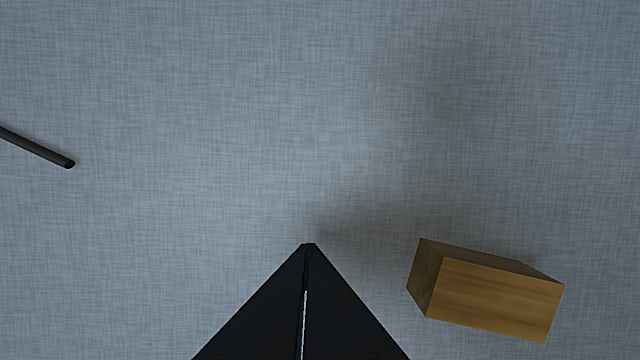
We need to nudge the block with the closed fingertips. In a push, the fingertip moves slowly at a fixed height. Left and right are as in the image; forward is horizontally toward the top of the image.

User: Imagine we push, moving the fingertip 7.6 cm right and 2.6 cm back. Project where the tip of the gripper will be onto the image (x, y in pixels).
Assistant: [450, 292]

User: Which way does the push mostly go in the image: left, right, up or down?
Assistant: right

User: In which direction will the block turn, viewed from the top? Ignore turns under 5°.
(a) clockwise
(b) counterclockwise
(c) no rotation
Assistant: b

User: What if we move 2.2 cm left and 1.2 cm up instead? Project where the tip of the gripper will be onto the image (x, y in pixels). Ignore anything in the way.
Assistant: [261, 257]

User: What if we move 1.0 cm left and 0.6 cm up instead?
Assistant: [288, 251]

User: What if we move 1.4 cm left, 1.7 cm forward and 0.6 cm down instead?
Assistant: [283, 212]

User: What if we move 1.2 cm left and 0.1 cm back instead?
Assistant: [286, 248]

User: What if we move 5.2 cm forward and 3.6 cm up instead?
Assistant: [303, 144]
